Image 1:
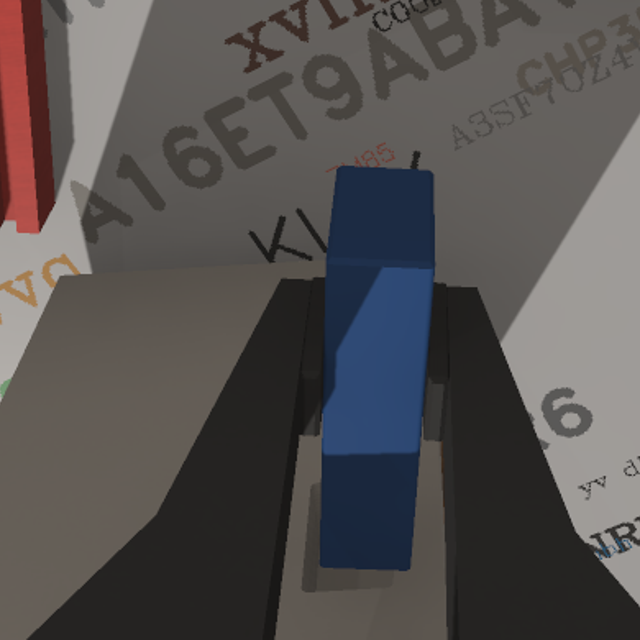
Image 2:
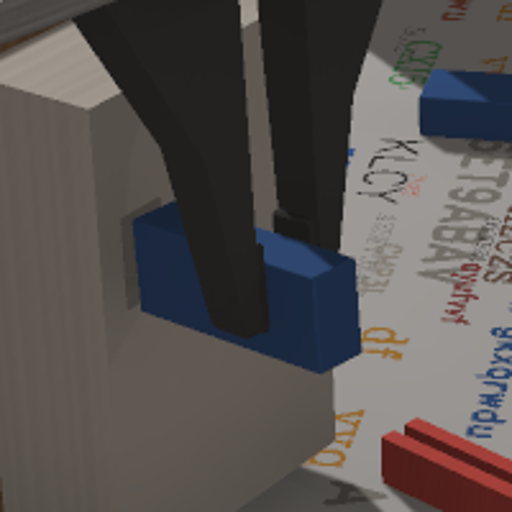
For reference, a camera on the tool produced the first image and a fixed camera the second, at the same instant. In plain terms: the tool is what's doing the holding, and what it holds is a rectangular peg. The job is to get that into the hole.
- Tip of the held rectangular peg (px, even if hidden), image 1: [367, 512]
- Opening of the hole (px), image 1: [349, 532]
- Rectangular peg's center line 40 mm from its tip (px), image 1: [382, 218]
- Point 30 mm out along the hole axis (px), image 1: [324, 321]
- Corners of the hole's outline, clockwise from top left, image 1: [311, 483], [393, 478], [393, 587], [300, 592]
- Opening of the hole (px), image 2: [143, 253]
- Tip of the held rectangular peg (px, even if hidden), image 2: [156, 255]
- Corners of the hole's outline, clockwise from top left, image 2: [120, 218], [160, 195], [166, 287], [127, 311]
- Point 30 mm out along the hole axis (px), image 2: [289, 299]
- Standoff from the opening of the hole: 0.5 cm
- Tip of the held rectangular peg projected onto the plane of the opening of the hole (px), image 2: [133, 248]
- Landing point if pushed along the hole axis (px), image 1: [371, 544]

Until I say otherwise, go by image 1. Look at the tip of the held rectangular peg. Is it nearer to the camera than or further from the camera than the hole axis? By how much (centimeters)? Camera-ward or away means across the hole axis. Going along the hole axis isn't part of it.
Nearer, 0.2 cm

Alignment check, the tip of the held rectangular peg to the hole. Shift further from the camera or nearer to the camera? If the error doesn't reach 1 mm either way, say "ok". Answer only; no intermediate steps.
Further

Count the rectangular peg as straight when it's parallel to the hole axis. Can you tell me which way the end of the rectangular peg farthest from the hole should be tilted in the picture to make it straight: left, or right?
Left

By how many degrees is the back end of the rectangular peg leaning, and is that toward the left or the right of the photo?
6°, toward the right.

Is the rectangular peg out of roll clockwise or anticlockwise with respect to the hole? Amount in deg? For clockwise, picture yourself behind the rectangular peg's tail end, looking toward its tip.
Clockwise, 1°

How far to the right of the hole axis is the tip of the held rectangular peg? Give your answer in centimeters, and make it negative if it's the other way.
0.2

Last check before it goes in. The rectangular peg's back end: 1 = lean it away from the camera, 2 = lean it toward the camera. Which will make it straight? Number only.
1

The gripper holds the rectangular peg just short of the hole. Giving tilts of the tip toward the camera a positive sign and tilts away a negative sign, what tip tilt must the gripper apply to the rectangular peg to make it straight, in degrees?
+4°
